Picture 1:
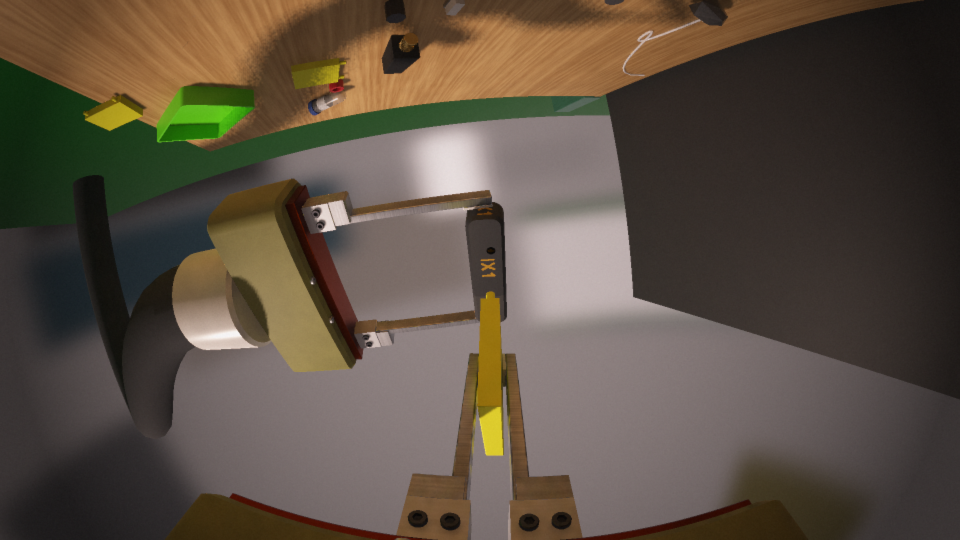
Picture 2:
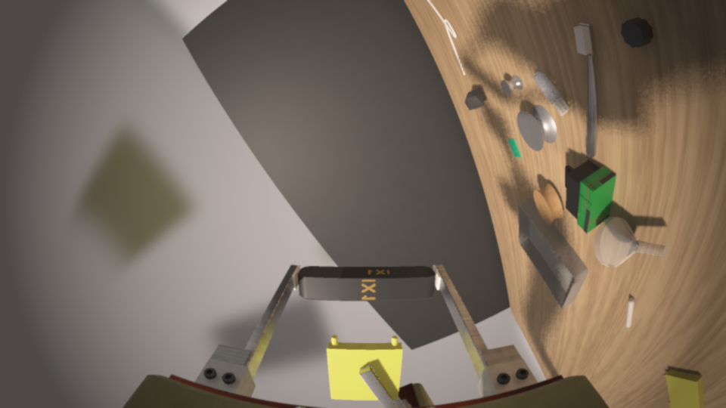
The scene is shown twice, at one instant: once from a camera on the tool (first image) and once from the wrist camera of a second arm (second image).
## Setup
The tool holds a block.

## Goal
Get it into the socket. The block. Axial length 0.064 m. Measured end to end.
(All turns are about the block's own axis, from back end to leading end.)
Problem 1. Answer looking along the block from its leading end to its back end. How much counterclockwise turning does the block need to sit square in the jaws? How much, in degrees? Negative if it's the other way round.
3
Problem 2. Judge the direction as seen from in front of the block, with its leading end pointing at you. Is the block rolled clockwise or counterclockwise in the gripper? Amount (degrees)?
Clockwise, 3 degrees
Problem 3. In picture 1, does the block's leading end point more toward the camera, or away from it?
Away
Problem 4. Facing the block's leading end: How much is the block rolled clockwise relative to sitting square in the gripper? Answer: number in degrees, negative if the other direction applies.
3
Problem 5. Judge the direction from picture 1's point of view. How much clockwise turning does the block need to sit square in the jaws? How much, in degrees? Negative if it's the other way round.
3
